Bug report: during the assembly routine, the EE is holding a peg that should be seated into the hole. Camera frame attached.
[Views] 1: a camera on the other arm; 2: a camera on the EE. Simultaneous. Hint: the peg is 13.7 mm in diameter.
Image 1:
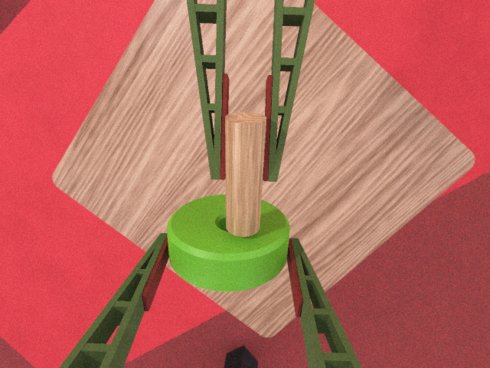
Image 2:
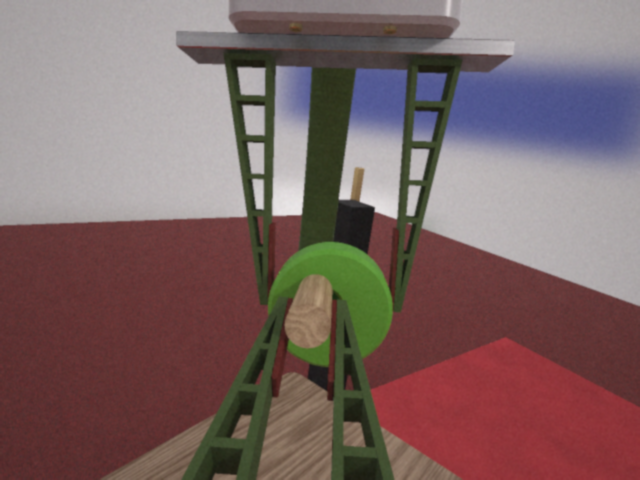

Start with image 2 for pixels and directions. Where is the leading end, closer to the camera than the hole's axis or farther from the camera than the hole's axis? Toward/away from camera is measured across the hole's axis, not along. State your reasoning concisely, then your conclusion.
Image 2: leading end at (315, 290), hole at (324, 306)
Image 1: leading end at (242, 225), hole at (234, 221)
Let g be the gap along the axis, d the offset away from image 2's camera, and s the offset to the right in image 2
s ≈ -4.4 mm
In image 2 it looks -5.9 mm out along the axis: 0.36 g + 0.93 d + 0.03 s = -5.9
In image 1 it looks -1.7 mm out along the axis: 0.86 g + 0.51 d + 0.07 s = -1.7
Solving: g = 2.7 mm, d = -7.2 mm
=> closer

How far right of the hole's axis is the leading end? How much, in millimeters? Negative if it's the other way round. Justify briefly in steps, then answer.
Leading end at (315, 290), hole at (324, 306)
Gap along the axis ≈ 2.6 mm
Pushed straight in, it lands at (315, 288)
Its miss has a component of 10.5 px left
Scale that way ≈ 2.41 px/mm
Offset = 10.5 / 2.41 = 4.4 mm
=> -4.4

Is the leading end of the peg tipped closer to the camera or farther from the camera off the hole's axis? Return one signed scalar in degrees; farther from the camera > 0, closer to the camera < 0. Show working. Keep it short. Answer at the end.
If it were straight, the peg would be seen about 19° from end-on
It's seen about 14° from end-on
Its back end leans 19 - 14 = 5° closer to the camera, so its leading end points farther from the camera
=> 5
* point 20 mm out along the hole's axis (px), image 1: (235, 178)
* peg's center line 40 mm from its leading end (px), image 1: (245, 129)
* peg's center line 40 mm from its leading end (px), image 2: (308, 321)
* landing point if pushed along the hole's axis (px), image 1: (242, 231)
